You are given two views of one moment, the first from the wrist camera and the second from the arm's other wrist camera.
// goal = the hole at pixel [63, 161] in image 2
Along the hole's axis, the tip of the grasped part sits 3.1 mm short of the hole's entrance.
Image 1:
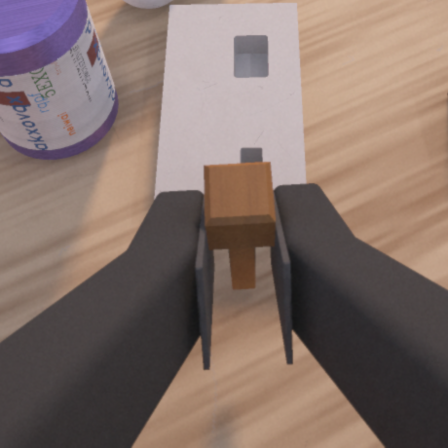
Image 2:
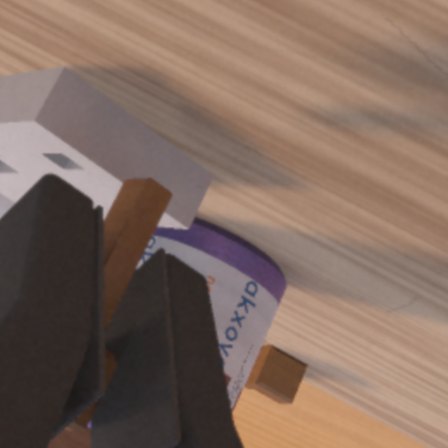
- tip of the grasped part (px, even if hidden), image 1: [243, 271]
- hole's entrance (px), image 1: [251, 162]
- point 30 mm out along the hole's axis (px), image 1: [247, 84]
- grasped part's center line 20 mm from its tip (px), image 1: [241, 233]
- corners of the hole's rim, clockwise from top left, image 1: [240, 147], [262, 147], [263, 177], [240, 178]
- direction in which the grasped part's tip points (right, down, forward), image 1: [0.00, 0.48, 0.88]
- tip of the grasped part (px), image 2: [149, 185]
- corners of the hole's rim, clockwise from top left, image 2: [40, 153], [62, 153], [86, 169], [63, 169]
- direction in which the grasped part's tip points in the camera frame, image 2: [0.46, -0.80, 0.39]
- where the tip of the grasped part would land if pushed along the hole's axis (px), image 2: [158, 168]
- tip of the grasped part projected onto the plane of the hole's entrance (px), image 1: [243, 277]

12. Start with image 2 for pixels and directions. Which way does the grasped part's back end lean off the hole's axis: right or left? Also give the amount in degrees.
0.5° left

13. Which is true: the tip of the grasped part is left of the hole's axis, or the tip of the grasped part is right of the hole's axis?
right

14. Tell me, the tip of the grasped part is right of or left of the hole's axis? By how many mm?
14.5 mm right

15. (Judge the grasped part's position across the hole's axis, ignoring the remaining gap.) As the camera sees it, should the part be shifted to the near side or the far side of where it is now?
the far side
